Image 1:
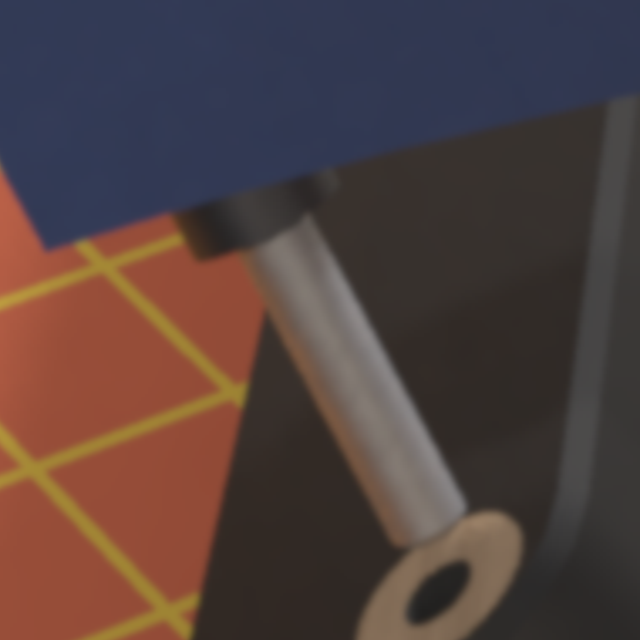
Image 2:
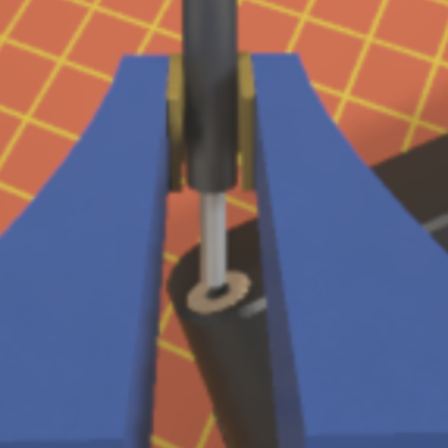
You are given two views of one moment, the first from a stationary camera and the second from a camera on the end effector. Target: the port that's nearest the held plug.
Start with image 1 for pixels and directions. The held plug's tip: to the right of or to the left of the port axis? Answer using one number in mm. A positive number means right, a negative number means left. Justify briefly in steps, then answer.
Leading end at x=434, y=534, port at x=438, y=593
Gap along the axis ≈ 3.3 mm
Pushed straight in, it lands at x=475, y=576
Its miss has a component of 38.2 px right
Scale that way ≈ 20.02 px/mm
Offset = 38.2 / 20.02 = 1.9 mm
Answer: +1.9
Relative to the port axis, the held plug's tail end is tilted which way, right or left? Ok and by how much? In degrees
15° right
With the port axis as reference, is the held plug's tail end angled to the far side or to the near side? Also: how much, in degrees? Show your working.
If it were straight, the held plug would be seen about 63° from end-on
It's seen about 74° from end-on
Its tail end leans 74 - 63 = 11° to the far side, so its leading end points to the near side
Answer: 11° to the far side
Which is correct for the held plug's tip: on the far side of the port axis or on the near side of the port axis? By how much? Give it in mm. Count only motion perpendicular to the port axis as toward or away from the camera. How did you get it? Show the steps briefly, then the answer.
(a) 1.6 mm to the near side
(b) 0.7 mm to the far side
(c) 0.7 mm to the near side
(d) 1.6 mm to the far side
Image 1: leading end at x=434, y=534, port at x=438, y=593
Image 2: leading end at x=213, y=282, port at x=218, y=291
Let g be the gap along the axis, d the offset away from image 1's camera, and s the offset to the right in image 1
s ≈ 1.9 mm
In image 1 it looks 2.2 mm out along the axis: 0.88 g + 0.47 d = 2.2
In image 2 it looks -0.2 mm across the axis (right is positive): 0.82 d + 0.57 s = -0.2
Solving: g = 3.3 mm, d = -1.6 mm
Answer: a
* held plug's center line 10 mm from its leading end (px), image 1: x=341, y=361
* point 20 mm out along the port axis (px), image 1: x=181, y=330
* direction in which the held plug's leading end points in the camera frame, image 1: [0.48, 0.86, 0.19]
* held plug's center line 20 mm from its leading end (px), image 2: x=211, y=169
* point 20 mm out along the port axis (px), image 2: x=176, y=184
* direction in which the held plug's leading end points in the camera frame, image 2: [0.01, 0.95, 0.31]
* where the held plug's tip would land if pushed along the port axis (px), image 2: x=220, y=299
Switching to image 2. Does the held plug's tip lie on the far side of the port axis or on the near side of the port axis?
near side
